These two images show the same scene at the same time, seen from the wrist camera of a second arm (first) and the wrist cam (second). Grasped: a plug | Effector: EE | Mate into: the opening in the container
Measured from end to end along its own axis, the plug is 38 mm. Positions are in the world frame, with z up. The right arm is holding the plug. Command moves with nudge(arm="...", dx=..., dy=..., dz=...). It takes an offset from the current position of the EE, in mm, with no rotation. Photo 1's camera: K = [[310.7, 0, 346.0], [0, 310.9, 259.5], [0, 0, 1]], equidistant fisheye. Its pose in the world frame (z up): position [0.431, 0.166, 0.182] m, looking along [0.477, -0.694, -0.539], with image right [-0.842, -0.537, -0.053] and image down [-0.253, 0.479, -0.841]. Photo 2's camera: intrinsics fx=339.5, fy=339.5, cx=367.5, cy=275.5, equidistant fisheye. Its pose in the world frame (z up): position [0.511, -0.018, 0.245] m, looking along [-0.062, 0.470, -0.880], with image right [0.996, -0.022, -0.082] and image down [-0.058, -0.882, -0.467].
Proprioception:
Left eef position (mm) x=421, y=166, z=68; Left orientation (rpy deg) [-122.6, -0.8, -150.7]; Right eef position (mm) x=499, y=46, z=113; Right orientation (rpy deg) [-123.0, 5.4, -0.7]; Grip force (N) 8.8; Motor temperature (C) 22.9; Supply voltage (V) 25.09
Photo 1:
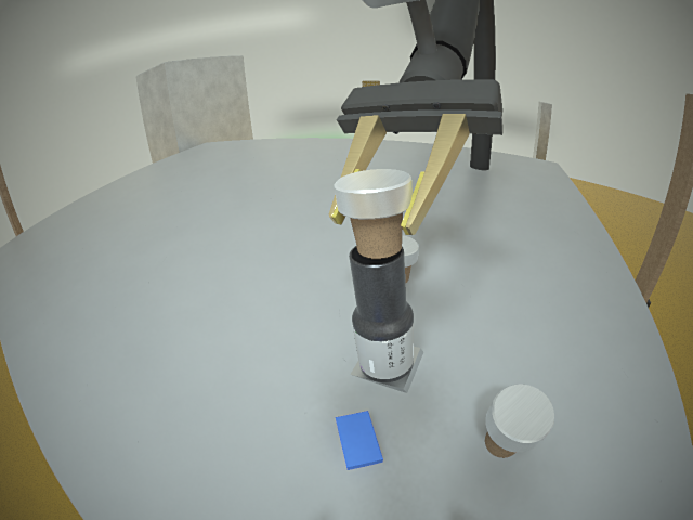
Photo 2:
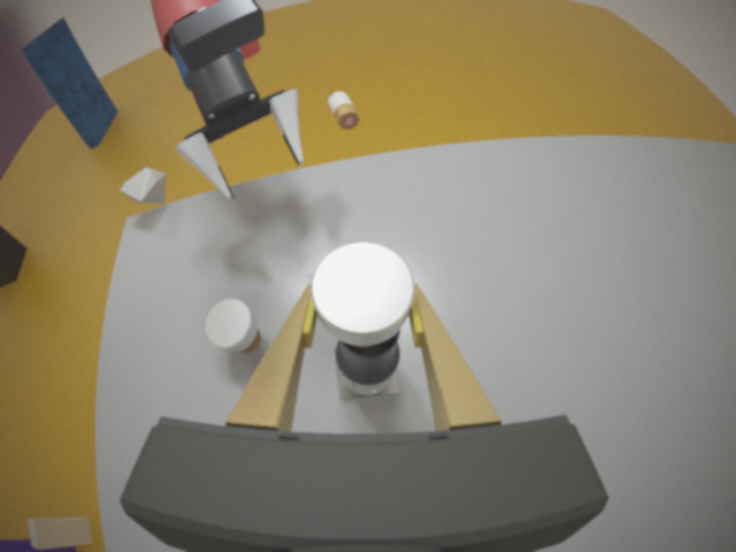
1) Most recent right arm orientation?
[-123.0, 5.4, -0.7]

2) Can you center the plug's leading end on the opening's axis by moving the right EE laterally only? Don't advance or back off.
nudge(arm="right", dx=3, dy=-1, dz=0)
